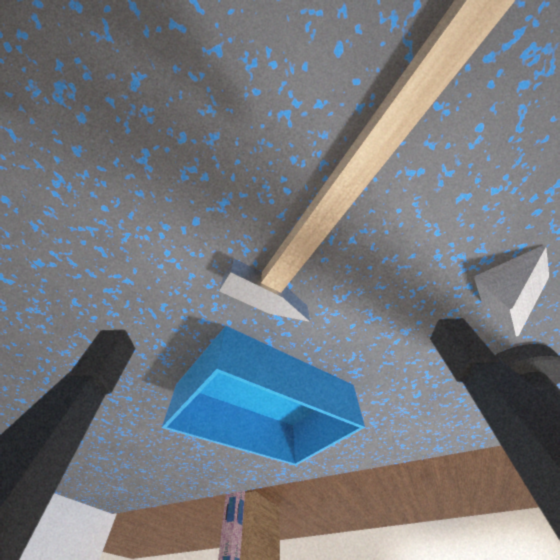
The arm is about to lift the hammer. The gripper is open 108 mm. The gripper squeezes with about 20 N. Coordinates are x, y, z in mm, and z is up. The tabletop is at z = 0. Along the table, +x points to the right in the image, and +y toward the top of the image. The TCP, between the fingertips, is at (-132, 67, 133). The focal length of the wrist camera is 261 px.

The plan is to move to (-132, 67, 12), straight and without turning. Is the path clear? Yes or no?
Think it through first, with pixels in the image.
Path of the gripper's tip: (282, 334) to (278, 211)
Height above the table: 133 mm to 12 mm
Nothing is in the way.
Answer: Yes

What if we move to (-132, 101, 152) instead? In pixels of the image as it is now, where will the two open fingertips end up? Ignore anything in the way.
(43, 300) and (527, 284)

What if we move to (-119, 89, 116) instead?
(171, 262) and (465, 252)

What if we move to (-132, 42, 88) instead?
(182, 308) and (377, 301)

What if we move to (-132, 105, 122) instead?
(106, 228) and (457, 217)

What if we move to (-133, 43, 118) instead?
(163, 350) and (397, 342)
